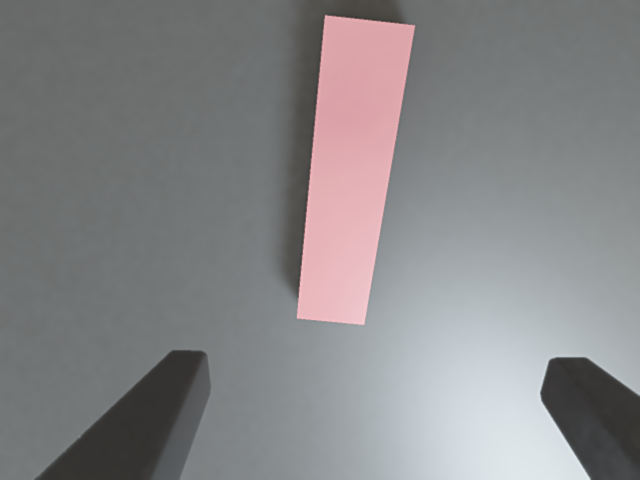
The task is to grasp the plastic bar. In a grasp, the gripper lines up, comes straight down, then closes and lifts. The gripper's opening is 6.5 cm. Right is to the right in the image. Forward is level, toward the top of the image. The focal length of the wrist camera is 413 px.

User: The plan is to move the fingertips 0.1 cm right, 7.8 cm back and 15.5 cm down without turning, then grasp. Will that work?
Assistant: Yes.

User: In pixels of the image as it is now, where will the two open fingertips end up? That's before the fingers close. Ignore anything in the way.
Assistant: [290, 300] and [396, 302]
